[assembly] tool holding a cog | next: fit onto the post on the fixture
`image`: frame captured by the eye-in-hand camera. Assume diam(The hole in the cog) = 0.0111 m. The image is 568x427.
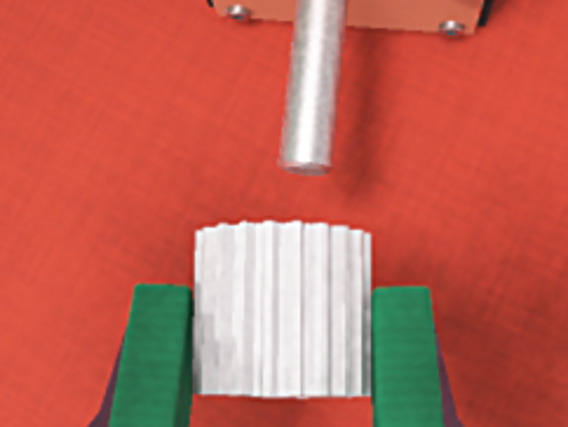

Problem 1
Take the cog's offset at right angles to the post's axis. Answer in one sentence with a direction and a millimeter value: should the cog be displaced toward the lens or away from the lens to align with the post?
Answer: It should be displaced 25.0 mm away from the lens.
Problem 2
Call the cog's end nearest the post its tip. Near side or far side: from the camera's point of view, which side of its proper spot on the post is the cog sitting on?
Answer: Near side
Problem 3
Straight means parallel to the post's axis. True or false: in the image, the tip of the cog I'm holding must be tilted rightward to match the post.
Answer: True
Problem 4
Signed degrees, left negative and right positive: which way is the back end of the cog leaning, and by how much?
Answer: +5°
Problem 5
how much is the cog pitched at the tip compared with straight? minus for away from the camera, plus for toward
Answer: -3°
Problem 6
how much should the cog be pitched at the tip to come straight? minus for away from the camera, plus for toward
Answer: +3°
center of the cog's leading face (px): (283, 236)
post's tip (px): (304, 171)
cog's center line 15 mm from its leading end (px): (282, 350)
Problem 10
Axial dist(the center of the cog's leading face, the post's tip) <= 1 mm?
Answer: no
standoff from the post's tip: 13.6 mm
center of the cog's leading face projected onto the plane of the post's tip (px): (293, 137)
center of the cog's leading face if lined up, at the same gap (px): (295, 256)
